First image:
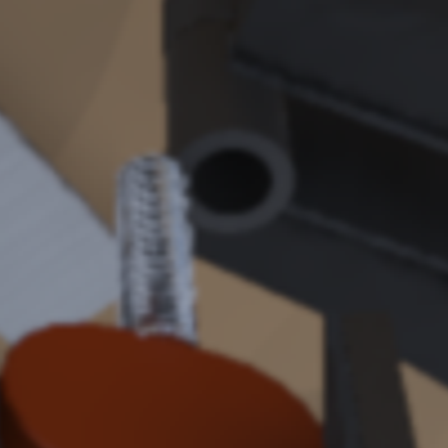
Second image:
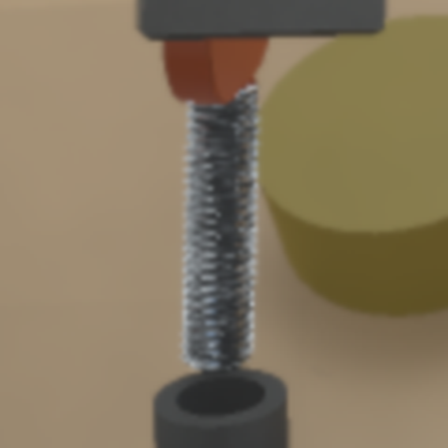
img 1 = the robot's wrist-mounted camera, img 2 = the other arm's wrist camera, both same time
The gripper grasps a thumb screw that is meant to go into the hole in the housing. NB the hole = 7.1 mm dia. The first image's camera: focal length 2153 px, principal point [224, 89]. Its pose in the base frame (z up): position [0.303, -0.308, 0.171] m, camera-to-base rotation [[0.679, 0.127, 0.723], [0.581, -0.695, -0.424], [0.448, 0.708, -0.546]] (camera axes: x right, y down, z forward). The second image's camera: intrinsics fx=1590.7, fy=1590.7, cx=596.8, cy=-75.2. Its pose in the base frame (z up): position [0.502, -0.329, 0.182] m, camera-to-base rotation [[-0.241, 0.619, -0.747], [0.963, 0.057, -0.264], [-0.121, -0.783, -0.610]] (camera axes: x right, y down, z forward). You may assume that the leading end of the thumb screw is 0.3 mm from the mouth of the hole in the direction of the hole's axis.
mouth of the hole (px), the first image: [231, 182]
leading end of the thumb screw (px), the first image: [150, 181]
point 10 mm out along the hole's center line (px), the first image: [237, 254]
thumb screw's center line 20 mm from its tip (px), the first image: [158, 325]
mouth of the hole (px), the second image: [221, 396]
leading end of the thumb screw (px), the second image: [217, 357]
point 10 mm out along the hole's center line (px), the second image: [218, 278]
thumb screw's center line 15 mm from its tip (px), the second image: [221, 188]
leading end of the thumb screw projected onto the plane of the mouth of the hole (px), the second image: [217, 360]
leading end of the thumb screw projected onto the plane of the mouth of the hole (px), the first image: [150, 179]

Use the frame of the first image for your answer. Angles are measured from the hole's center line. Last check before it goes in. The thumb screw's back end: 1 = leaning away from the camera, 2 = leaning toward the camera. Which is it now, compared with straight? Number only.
2

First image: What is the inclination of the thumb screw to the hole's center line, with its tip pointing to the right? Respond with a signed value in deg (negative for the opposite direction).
-1

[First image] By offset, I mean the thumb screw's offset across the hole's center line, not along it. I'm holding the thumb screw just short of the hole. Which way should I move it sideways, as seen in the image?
Right.

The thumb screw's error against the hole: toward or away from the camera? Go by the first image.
Toward
